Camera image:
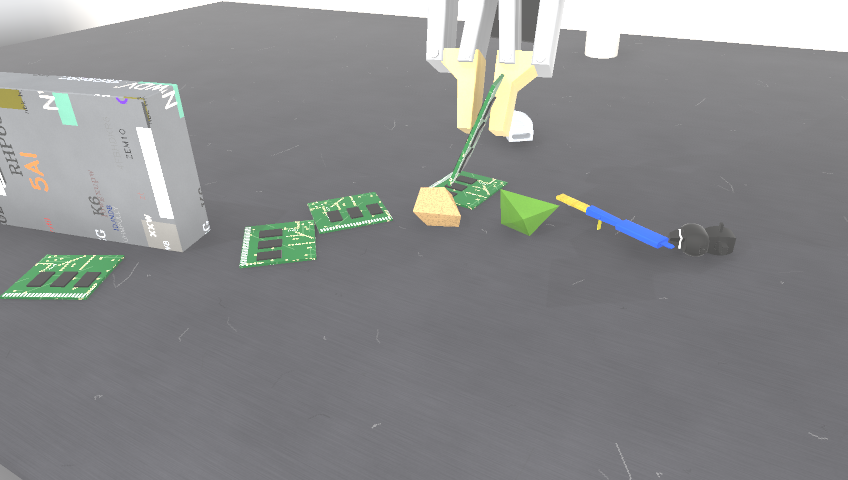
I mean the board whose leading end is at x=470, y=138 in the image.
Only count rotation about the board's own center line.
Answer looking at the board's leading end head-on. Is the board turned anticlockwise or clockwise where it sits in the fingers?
clockwise

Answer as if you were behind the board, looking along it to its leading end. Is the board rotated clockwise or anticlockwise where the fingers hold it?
anticlockwise

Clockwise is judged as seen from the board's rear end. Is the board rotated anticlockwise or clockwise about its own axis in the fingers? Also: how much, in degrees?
anticlockwise, 21.9°

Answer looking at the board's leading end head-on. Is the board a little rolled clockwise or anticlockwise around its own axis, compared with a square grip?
clockwise
